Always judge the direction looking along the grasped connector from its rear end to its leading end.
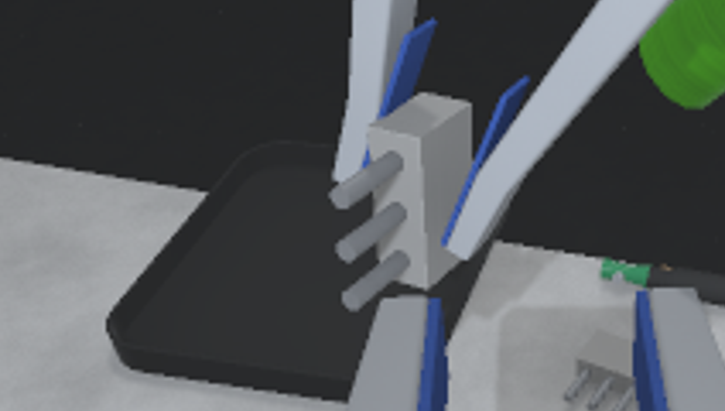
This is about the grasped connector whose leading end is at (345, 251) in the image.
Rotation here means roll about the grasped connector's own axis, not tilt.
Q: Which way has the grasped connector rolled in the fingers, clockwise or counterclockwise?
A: Clockwise
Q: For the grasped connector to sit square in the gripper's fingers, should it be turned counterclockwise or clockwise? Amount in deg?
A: Counterclockwise, 22.3°
